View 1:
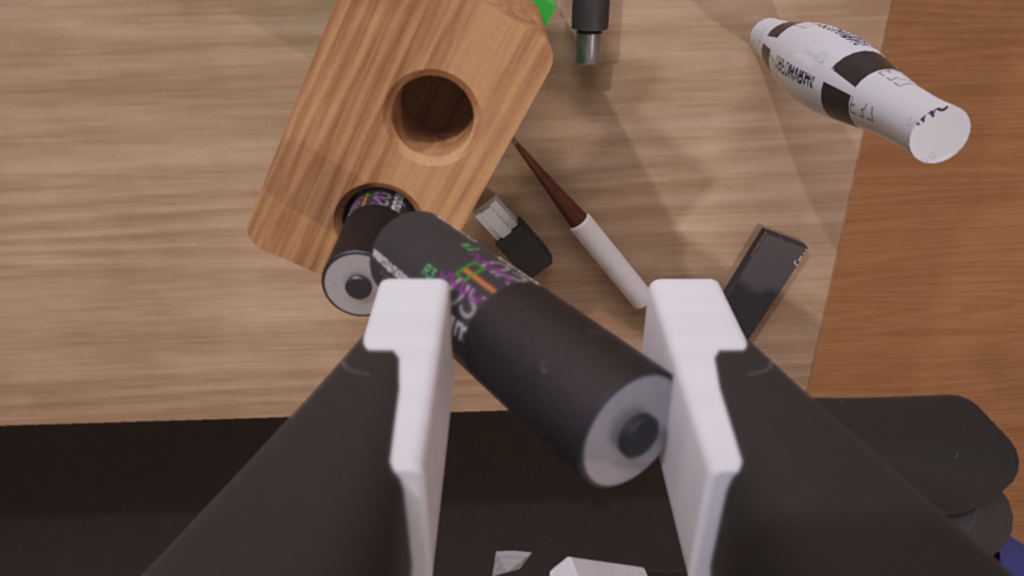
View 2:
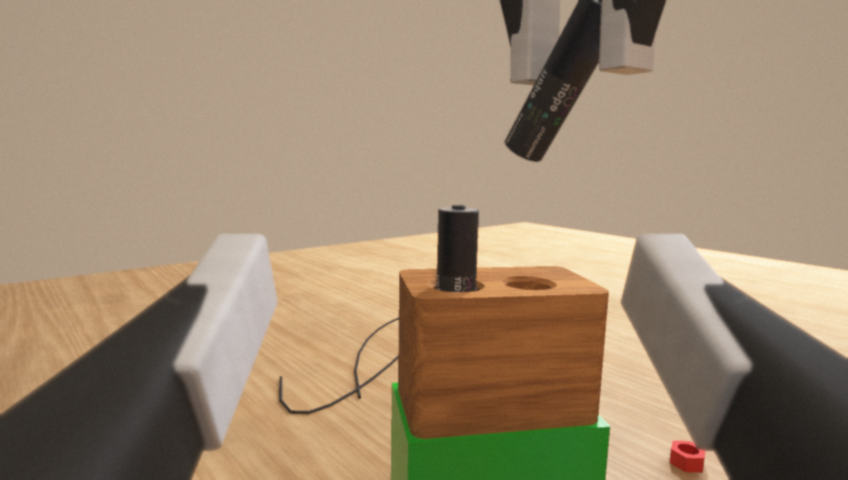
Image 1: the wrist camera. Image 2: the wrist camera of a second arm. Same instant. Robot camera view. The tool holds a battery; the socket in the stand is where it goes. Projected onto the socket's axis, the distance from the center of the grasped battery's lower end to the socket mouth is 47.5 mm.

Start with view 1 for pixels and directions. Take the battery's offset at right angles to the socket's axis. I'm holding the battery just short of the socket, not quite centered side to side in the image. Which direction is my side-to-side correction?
Leftward.
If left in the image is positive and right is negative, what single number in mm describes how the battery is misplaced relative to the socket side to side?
-2.3 mm
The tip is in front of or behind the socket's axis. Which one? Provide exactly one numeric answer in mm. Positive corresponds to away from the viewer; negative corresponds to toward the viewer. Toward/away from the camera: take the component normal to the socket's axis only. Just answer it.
6.8
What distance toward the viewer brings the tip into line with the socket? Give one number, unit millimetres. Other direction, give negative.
6.8
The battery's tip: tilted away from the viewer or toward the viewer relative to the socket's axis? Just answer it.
away
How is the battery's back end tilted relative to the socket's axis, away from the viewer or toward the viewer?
toward
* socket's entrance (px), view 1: [432, 119]
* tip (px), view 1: [412, 254]
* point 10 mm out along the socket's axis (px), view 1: [428, 133]
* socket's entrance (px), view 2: [528, 282]
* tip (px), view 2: [522, 150]
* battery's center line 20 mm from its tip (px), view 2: [552, 97]
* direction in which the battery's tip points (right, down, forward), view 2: [-0.36, 0.75, 0.55]
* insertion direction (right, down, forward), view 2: [-0.02, 0.98, 0.17]
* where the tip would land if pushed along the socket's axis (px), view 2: [515, 285]
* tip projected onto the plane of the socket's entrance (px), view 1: [435, 152]
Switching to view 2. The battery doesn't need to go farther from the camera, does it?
Yes, it does.
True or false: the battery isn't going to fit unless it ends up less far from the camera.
False
